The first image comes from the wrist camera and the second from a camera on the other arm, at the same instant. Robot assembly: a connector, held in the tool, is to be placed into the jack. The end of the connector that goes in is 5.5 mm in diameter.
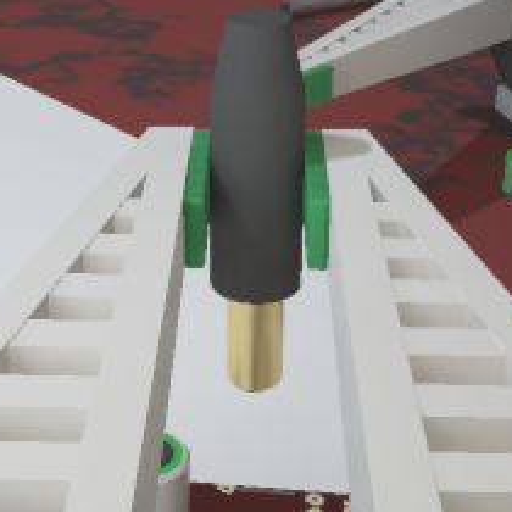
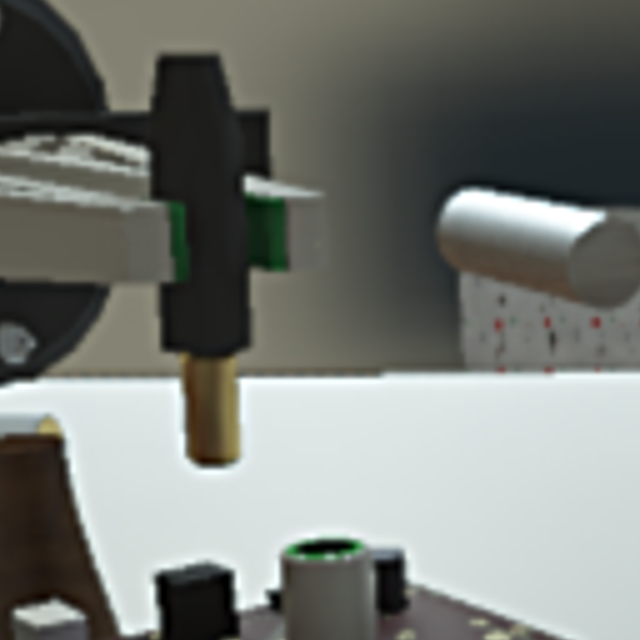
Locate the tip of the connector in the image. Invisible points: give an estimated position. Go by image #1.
[254, 381]
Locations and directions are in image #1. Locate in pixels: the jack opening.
[144, 453]
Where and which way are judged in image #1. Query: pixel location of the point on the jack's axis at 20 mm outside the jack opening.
[147, 279]
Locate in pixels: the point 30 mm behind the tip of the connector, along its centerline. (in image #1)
[257, 92]
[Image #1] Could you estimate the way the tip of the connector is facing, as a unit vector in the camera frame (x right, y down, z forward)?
[0.01, 0.94, 0.35]
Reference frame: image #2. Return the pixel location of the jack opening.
[324, 547]
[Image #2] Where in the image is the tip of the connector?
[214, 464]
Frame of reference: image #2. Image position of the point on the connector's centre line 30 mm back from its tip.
[193, 135]
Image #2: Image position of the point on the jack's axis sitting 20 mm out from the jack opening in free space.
[309, 345]
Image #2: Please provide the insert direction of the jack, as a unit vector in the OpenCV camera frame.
[0.04, 0.93, 0.36]
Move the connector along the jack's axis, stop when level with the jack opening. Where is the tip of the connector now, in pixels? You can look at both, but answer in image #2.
[224, 566]
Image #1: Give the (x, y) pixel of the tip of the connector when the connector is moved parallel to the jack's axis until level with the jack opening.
[249, 467]
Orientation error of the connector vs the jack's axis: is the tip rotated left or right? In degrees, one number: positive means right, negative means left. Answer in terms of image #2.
-2
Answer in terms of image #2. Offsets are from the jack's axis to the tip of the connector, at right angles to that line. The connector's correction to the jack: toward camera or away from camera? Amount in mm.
Away from camera, 4.3 mm.
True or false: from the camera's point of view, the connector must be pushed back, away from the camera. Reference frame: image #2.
True
